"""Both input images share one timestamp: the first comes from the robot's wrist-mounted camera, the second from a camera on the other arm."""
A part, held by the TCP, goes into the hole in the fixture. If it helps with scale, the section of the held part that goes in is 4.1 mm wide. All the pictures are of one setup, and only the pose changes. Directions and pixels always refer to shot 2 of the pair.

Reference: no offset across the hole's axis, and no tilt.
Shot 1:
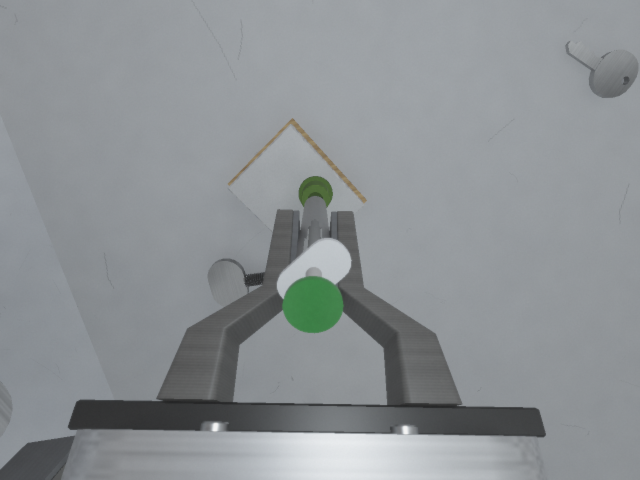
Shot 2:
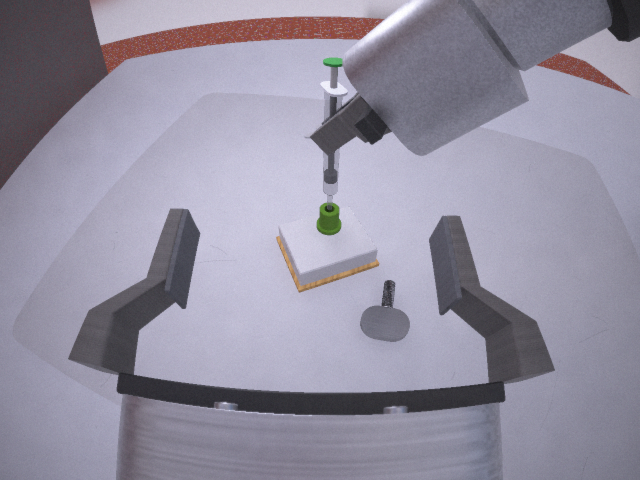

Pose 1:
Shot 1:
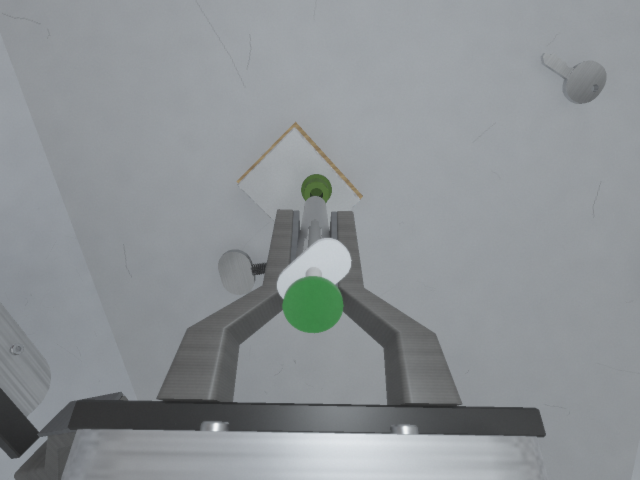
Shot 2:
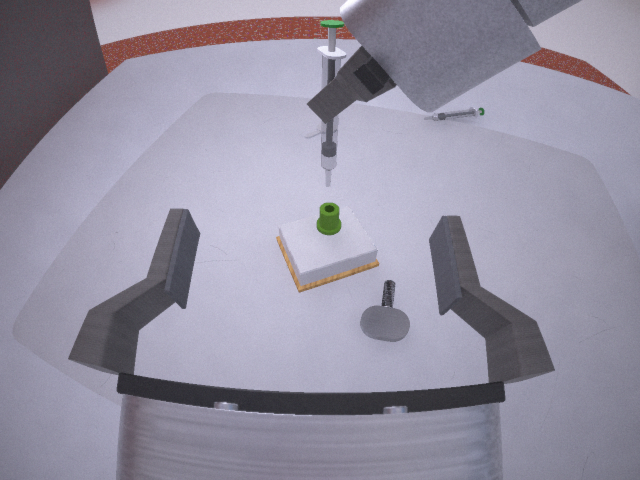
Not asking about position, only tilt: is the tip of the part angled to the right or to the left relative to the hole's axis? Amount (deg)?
0.0°
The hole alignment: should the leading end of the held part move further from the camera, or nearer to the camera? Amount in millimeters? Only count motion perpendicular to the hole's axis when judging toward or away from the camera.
0 mm

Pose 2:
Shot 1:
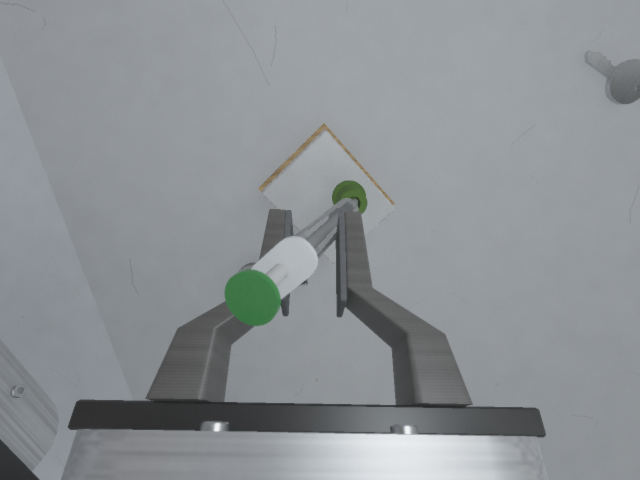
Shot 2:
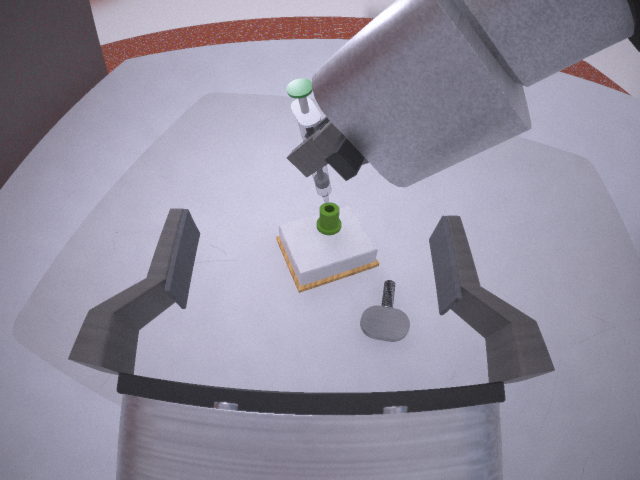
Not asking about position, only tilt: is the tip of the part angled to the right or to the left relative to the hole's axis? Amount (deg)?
7.0° right
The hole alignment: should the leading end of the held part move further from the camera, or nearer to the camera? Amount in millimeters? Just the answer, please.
0 mm

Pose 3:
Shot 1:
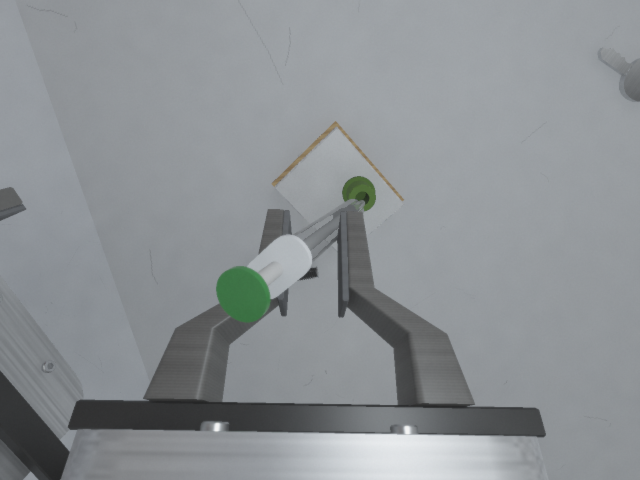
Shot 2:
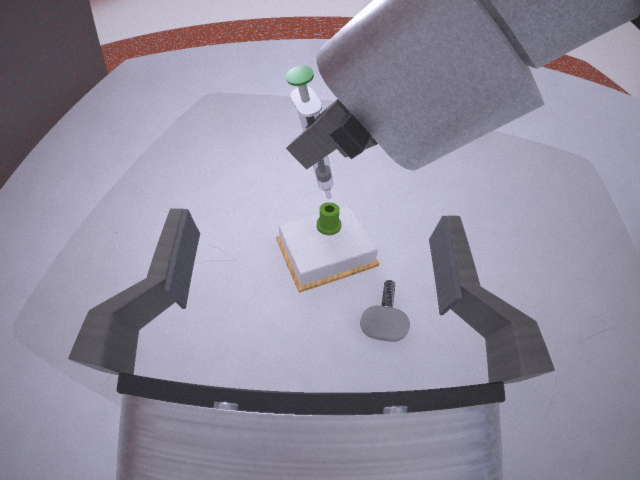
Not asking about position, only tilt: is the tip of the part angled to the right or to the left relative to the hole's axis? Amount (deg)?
7.5° right
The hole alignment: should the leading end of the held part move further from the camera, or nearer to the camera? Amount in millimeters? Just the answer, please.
2 mm further
